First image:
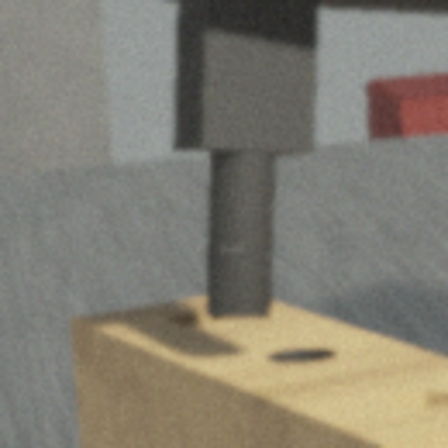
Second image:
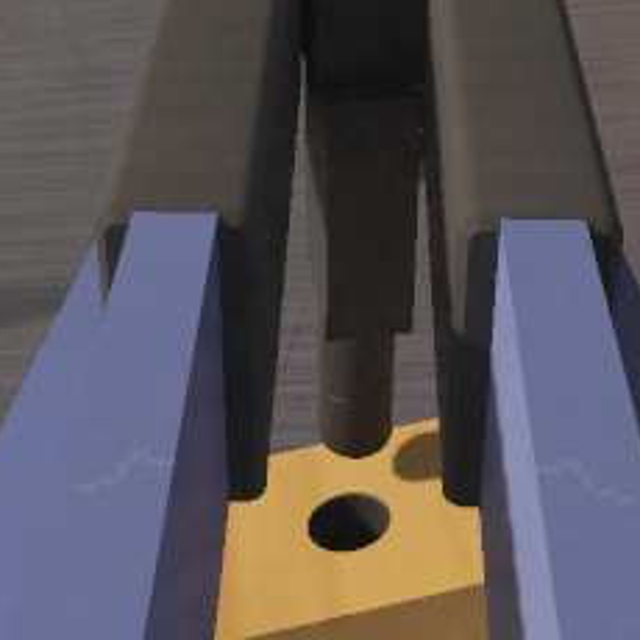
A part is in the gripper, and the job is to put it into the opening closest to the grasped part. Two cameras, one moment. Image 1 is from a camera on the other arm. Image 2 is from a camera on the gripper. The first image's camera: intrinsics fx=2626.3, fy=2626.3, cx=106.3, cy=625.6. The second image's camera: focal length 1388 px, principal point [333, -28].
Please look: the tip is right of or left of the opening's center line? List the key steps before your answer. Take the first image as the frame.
Tip at [238, 317], opening at [302, 355]
Gap along the axis ≈ 4.1 mm
Pushed straight in, it lands at [240, 361]
Its miss has a component of 61.3 px left
Scale that way ≈ 10.76 px/mm
Offset = 61.3 / 10.76 = 5.7 mm
Answer: left

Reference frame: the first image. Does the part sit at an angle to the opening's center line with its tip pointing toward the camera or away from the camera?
toward

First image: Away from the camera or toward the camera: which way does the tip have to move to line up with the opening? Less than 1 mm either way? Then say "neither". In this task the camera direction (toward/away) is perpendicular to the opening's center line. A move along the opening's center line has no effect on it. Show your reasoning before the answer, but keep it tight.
The first image: tip at [238, 317], opening at [302, 355]
The second image: tip at [354, 431], opening at [348, 521]
Let g be the gap along the axis, d the offset away from the first image's camera, and s the offset to the right in the first image
s ≈ -5.7 mm
In the first image it looks 3.8 mm out along the axis: 0.98 g + 0.22 d = 3.8
In the second image it looks 1.8 mm across the axis (right is positive): 0.91 d - 0.42 s = 1.8
Solving: g = 4.0 mm, d = -0.7 mm
Answer: neither

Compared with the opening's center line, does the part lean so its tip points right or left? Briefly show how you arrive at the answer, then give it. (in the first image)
Tip at [238, 317]
20 mm back along its center line: [245, 98]
If it were straight, that would be at [224, 99]
The difference has a component of 20.5 px right
At about 11.02 px/mm, that's 20.5 / 11.02 = 1.9 mm
Its upper end leans asin(1.9 / 20) = 5° that way, so its tip points left
Answer: left
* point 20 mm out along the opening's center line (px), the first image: [289, 139]
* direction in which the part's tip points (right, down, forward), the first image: [-0.03, 0.99, 0.12]
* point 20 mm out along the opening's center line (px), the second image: [307, 304]
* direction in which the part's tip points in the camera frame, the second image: [0.00, 0.89, 0.46]
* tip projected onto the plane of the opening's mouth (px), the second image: [362, 472]
